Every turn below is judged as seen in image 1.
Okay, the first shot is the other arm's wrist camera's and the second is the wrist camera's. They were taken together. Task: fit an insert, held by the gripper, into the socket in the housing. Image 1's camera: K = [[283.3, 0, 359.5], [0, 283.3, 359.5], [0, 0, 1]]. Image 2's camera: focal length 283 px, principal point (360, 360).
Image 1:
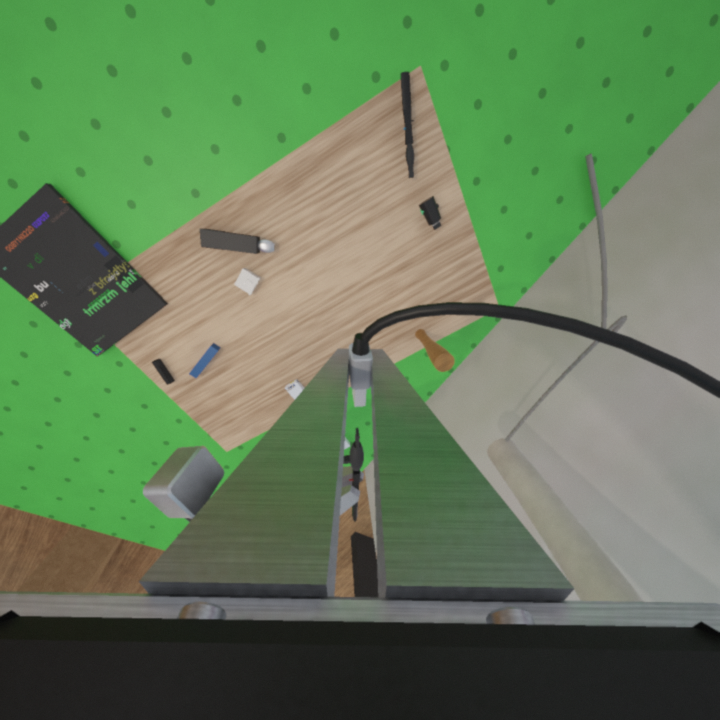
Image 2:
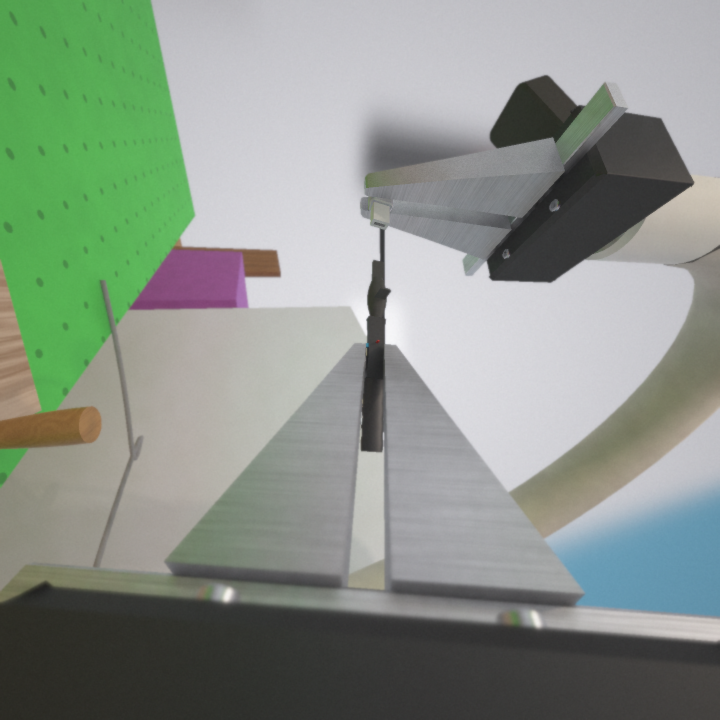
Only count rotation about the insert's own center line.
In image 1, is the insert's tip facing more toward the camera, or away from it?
toward
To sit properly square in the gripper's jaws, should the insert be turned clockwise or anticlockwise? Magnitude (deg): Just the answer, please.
19 deg clockwise
